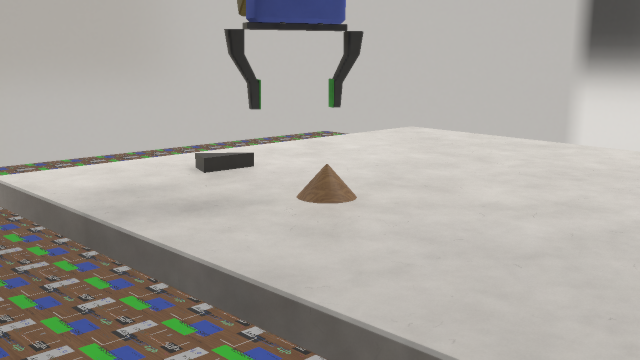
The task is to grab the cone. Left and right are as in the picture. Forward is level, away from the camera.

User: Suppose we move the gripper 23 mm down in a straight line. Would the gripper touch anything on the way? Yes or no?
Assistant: No
